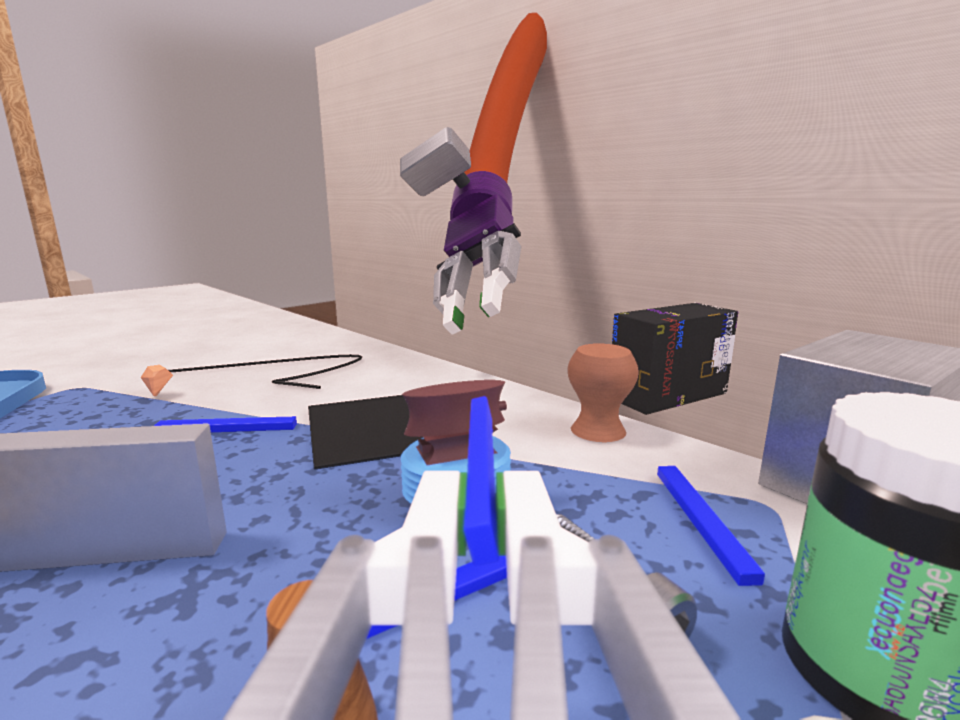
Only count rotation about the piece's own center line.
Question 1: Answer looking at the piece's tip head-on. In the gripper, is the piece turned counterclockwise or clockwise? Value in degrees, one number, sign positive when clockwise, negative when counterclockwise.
13
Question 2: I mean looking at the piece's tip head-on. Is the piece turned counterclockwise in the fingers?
no
